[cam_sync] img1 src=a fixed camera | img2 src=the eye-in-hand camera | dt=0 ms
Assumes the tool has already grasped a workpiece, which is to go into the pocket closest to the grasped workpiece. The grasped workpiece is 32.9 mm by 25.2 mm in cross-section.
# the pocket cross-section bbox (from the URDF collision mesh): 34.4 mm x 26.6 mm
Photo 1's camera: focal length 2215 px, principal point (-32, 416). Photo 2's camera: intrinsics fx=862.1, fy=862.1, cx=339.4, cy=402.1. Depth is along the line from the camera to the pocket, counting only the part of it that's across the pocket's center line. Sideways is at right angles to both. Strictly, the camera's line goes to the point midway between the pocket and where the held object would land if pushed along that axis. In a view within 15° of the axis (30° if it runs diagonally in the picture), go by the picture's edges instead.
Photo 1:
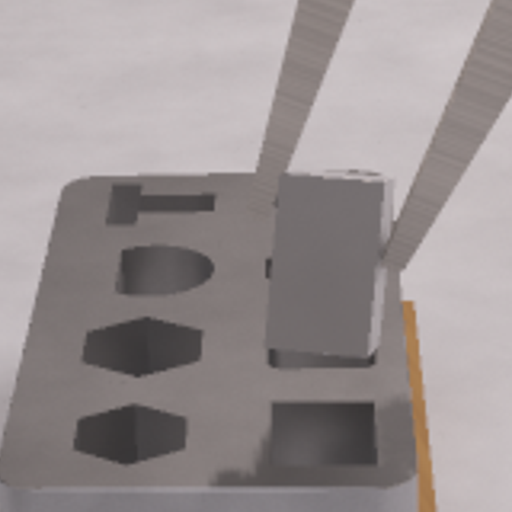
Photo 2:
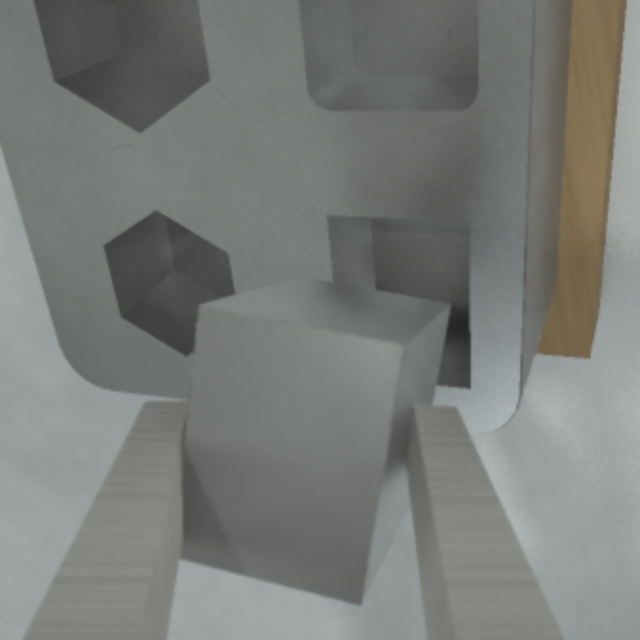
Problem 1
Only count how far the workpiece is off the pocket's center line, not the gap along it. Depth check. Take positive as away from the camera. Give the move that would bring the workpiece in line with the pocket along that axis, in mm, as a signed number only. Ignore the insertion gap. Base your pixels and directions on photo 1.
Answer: +2

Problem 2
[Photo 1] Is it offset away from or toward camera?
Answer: Toward

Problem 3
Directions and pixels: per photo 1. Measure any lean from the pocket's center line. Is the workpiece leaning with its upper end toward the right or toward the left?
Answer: Its upper end is leaning toward the right.

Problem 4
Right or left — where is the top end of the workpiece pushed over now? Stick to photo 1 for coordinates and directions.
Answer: It is pushed over to the right.

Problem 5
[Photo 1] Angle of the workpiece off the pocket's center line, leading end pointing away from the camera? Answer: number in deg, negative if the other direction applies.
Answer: -20

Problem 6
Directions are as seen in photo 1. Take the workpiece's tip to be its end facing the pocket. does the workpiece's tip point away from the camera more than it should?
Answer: no

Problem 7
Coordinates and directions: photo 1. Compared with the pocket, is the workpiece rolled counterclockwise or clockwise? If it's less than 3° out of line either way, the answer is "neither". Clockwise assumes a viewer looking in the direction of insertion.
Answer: Clockwise
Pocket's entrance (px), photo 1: (322, 432)
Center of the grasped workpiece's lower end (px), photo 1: (322, 346)
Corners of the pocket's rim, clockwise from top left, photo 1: (271, 401), (373, 400), (377, 465), (269, 466)
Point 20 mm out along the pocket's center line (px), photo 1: (322, 363)
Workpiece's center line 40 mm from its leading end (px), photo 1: (337, 186)
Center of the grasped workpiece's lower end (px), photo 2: (359, 386)
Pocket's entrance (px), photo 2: (400, 304)
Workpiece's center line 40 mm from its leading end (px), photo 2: (287, 452)
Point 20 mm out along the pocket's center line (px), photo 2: (369, 356)
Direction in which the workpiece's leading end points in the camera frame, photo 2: [0.24, -0.22, 0.95]
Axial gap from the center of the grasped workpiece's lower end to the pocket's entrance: 26 mm
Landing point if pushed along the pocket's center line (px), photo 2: (401, 316)
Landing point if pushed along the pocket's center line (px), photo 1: (323, 437)
